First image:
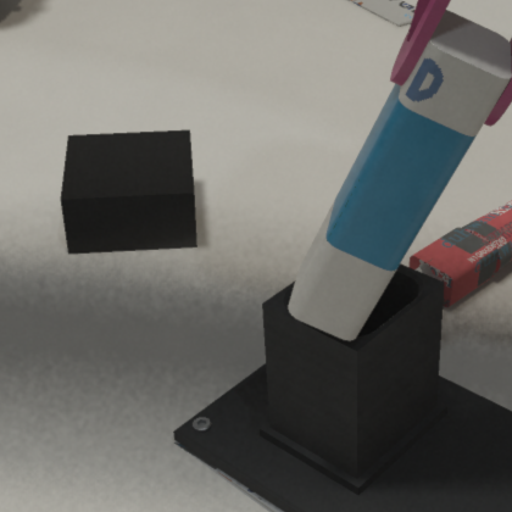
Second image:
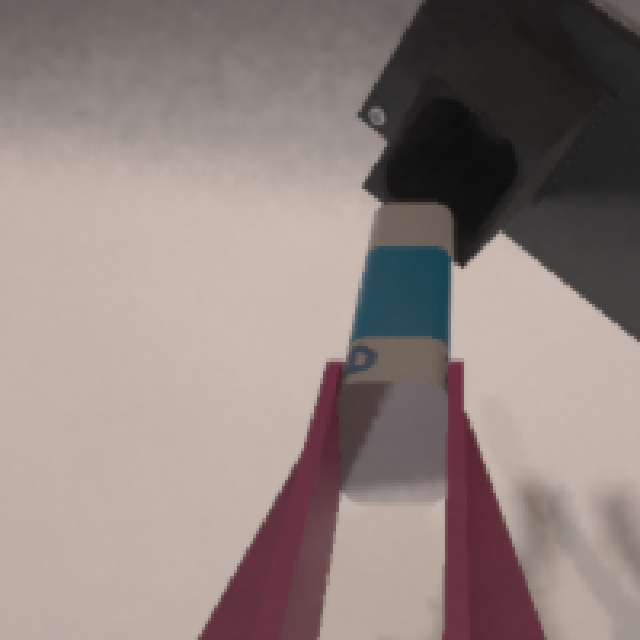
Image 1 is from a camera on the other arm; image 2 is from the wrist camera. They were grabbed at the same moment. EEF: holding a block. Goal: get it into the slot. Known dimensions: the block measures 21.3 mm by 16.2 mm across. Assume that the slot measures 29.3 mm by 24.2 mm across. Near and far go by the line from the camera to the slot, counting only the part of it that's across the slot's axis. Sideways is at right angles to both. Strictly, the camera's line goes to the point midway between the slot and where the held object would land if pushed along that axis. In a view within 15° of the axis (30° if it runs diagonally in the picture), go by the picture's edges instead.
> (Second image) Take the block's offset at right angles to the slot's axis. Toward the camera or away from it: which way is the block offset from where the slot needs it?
Away

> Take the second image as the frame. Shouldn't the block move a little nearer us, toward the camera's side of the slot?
Yes

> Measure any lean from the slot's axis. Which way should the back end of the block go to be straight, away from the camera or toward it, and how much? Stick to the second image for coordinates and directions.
Away from the camera, 19 degrees.

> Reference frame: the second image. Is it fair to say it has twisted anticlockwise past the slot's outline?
Yes

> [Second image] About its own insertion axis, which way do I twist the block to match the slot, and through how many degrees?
Clockwise, through 32 degrees.

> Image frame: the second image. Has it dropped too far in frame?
Yes

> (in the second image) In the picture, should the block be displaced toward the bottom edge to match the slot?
No

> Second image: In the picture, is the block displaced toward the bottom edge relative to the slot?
Yes

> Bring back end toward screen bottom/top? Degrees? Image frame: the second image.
Toward screen top, 16°
